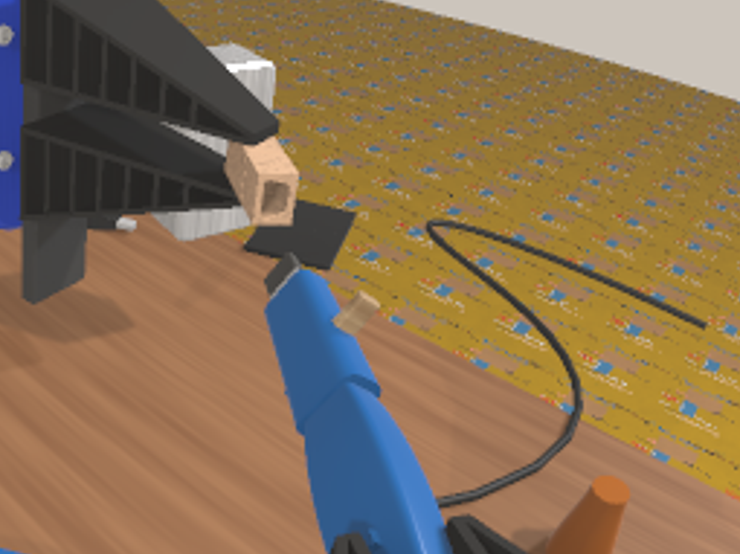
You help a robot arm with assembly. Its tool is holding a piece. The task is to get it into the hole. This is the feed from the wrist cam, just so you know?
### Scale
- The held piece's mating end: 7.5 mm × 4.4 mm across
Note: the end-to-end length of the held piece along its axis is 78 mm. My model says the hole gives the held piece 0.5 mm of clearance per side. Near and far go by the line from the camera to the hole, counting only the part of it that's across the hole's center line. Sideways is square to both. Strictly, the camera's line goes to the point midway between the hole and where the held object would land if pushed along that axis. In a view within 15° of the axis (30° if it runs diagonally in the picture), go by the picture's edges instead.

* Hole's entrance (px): [275, 199]
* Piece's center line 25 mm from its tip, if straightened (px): [326, 356]
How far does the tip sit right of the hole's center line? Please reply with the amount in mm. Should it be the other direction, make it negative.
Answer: -5
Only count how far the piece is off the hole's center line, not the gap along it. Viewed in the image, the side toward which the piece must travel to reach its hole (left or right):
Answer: Right
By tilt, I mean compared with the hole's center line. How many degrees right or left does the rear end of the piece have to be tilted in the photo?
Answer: 3° right.
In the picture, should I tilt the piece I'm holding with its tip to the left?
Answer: Yes
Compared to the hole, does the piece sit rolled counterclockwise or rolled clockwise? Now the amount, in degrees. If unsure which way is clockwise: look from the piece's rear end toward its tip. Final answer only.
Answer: 31 deg clockwise
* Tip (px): [284, 270]
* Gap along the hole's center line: 22 mm
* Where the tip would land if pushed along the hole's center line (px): [254, 211]
